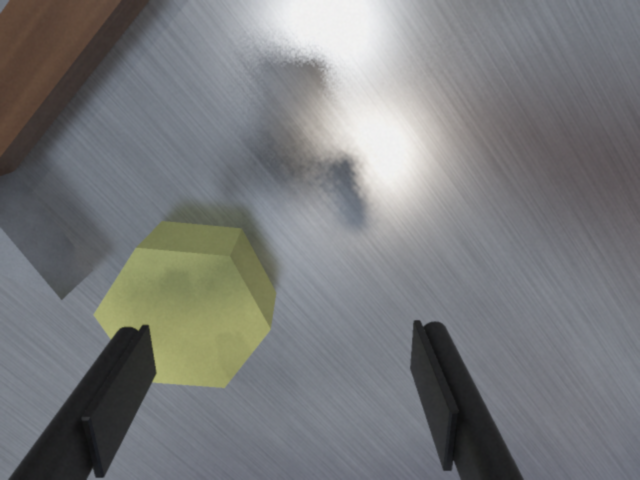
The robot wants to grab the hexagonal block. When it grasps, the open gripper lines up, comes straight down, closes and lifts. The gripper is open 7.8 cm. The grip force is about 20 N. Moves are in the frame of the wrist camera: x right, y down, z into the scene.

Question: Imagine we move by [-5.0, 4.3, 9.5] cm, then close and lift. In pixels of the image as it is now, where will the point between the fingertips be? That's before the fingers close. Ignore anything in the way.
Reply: [199, 387]

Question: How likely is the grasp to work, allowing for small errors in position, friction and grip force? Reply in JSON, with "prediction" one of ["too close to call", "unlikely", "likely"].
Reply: {"prediction": "unlikely"}
